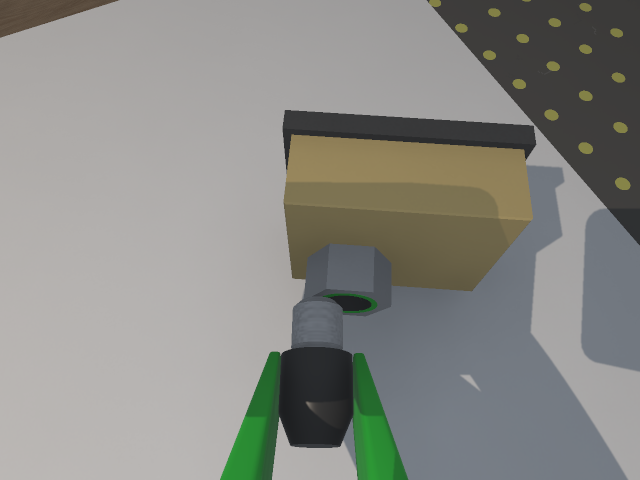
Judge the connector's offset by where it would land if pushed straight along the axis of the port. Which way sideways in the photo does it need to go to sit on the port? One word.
right
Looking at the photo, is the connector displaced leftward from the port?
Yes
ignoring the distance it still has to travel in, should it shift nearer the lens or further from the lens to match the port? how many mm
further from the lens, 5.4 mm
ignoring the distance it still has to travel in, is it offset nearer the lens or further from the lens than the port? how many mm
nearer the lens, 5.4 mm
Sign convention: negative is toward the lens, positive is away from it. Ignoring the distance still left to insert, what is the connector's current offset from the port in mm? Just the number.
-5.4
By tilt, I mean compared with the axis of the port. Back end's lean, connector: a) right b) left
a
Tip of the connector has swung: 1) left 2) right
1
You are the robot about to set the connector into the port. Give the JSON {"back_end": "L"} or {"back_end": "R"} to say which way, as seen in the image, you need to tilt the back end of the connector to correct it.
{"back_end": "L"}
